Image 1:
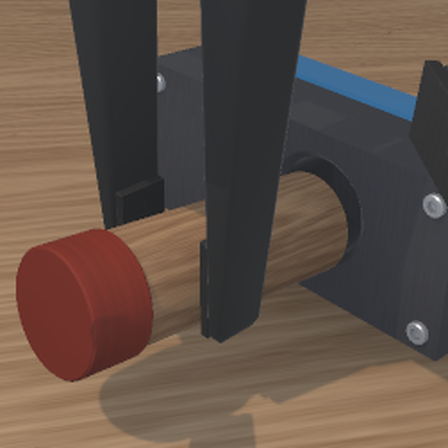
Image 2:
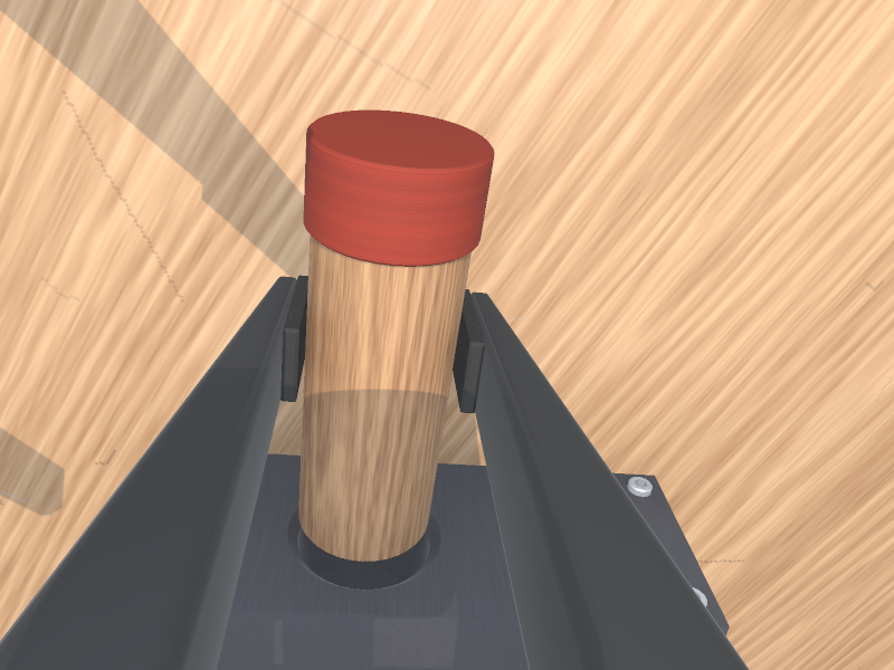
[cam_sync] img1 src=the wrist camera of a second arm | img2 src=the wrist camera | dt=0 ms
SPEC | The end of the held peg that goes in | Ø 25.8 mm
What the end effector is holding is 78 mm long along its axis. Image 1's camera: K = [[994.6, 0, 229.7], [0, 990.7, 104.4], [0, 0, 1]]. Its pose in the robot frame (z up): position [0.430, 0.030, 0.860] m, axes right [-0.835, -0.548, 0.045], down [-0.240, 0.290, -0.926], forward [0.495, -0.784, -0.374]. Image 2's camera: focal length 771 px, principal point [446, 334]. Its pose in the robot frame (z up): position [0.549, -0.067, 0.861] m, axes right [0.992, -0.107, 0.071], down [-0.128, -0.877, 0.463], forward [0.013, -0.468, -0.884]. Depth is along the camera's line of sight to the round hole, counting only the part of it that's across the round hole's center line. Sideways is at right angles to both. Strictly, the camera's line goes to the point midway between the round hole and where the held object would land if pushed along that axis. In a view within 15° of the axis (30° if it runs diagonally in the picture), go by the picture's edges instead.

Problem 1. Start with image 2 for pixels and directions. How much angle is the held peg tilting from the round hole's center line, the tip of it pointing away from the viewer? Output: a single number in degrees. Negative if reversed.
+3.9
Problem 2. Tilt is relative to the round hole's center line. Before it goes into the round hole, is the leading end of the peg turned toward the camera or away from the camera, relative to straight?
away
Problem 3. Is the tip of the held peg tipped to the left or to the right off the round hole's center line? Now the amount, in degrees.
0.3° left
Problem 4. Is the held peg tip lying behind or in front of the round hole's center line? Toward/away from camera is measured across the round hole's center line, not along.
Behind
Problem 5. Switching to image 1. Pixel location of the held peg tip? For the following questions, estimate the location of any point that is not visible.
[313, 219]
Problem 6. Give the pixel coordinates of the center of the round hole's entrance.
[316, 208]
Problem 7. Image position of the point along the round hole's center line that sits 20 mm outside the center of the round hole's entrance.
[260, 233]
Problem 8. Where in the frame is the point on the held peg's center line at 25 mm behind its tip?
[242, 245]
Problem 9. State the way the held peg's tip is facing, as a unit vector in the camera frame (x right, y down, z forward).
[0.72, -0.16, 0.67]
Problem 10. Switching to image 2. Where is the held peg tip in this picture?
[363, 518]
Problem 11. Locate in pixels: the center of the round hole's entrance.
[365, 532]
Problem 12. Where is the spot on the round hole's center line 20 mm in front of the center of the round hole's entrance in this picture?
[373, 450]
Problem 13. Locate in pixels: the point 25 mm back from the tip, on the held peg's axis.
[373, 420]
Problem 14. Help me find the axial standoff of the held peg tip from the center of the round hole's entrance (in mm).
1.3
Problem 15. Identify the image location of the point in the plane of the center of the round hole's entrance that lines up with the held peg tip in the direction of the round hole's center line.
[363, 523]
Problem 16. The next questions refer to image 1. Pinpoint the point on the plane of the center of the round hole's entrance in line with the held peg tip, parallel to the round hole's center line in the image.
[316, 218]
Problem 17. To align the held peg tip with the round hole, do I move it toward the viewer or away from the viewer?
Toward
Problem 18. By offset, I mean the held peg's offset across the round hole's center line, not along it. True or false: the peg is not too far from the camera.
False
